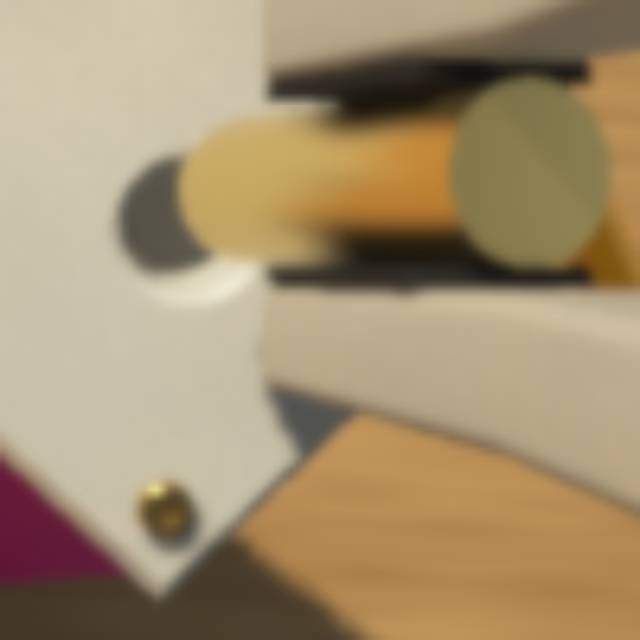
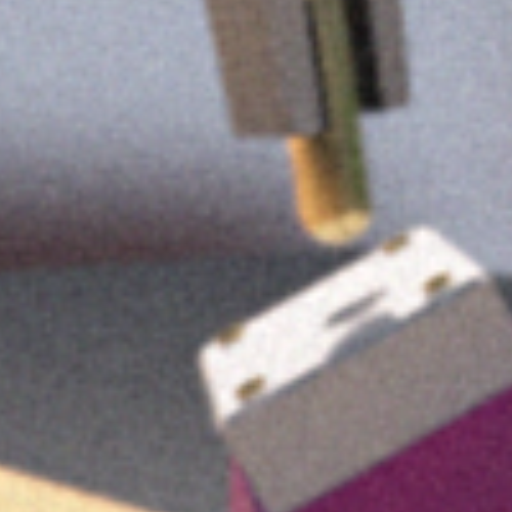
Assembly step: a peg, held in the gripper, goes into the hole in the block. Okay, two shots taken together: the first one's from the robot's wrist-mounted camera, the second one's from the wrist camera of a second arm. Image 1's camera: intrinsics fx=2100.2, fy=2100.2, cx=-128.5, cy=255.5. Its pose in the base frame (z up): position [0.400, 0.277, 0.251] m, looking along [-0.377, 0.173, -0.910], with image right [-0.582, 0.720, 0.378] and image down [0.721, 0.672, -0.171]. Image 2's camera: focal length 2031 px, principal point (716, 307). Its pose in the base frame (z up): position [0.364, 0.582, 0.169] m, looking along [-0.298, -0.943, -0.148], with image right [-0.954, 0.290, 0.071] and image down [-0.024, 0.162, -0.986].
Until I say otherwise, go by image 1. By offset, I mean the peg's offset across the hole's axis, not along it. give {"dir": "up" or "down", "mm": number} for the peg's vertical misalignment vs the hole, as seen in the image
{"dir": "up", "mm": 4}

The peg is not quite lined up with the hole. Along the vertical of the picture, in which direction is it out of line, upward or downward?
Upward

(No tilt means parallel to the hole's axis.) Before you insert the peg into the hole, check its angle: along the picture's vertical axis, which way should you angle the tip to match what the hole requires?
Up

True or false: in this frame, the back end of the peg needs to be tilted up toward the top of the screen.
False

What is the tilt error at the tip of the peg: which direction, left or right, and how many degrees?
Left, 16°

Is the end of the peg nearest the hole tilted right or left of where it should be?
left

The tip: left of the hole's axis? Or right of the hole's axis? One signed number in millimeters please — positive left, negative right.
0
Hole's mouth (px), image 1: (192, 228)
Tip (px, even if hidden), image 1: (220, 192)
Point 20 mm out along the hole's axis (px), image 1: (246, 300)
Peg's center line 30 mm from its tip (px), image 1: (479, 175)
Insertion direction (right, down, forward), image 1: [-0.02, -0.23, 0.97]
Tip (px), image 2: (341, 240)
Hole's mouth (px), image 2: (352, 310)
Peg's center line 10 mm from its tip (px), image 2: (330, 165)
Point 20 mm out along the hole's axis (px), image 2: (276, 176)
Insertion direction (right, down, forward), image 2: [0.44, 0.85, 0.28]
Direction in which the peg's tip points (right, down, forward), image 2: [0.10, 0.96, 0.24]
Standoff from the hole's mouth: 8 mm
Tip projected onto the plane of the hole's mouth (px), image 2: (372, 294)
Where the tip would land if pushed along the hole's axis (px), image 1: (199, 168)

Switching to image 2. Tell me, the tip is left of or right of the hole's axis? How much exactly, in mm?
Right, 3 mm

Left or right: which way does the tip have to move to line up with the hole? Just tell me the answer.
Left
